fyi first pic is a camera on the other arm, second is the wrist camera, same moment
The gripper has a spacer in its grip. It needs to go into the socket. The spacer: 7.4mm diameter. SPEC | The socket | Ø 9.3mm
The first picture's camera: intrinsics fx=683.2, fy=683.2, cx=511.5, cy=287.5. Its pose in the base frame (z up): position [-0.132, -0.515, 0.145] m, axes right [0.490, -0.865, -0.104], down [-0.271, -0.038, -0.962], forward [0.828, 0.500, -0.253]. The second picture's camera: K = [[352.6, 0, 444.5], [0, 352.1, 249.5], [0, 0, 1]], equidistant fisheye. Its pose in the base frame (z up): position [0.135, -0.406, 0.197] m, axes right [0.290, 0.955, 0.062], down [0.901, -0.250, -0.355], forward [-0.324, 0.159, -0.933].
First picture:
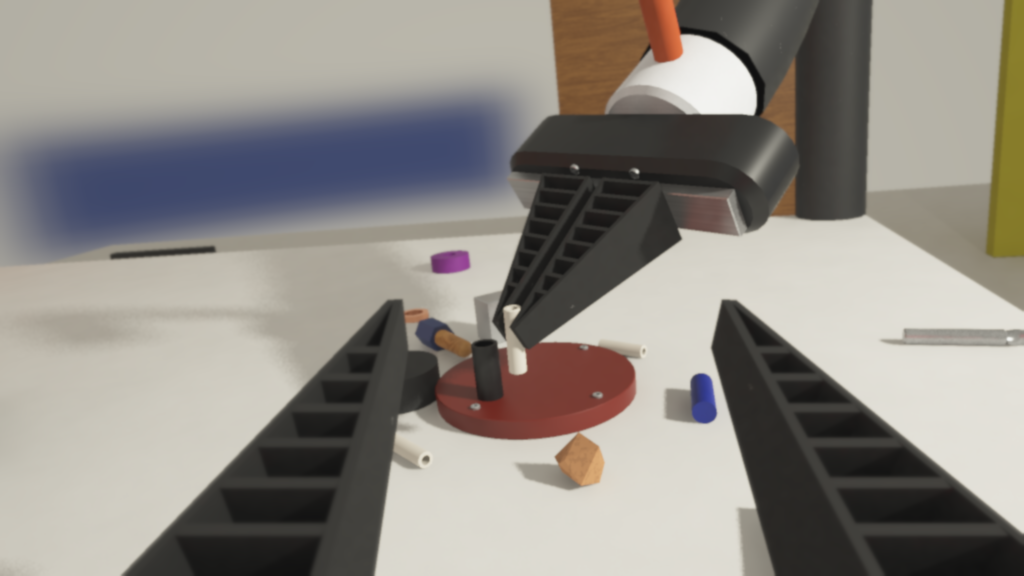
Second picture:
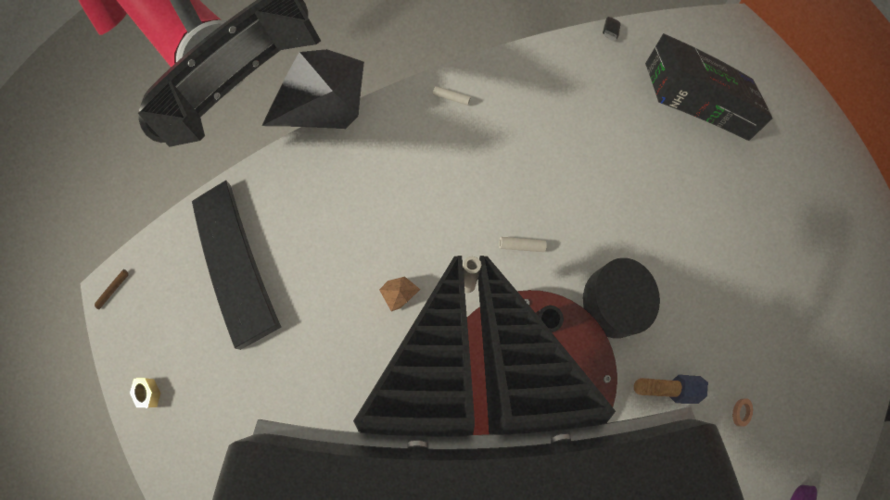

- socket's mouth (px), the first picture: [484, 343]
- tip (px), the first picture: [517, 370]
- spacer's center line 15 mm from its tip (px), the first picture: [515, 337]
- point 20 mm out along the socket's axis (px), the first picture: [479, 303]
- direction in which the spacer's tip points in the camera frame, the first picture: [0.08, 0.94, 0.32]
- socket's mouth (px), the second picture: [551, 318]
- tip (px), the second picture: [467, 285]
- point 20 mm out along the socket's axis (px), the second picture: [567, 310]
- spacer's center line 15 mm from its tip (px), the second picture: [469, 275]
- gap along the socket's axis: 0.4 mm
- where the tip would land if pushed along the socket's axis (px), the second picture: [467, 285]
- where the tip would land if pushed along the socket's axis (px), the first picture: [518, 371]

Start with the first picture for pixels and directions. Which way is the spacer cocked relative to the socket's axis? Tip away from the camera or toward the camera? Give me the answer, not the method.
away

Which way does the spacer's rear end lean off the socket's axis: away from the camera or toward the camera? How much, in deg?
3.9° toward

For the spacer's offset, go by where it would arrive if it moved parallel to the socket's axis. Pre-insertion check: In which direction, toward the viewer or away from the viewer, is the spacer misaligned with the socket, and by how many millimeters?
Toward the viewer, 41.3 mm

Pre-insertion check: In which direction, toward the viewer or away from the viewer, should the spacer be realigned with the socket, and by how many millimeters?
Away from the viewer, 41.3 mm

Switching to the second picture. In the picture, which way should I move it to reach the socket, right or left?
right
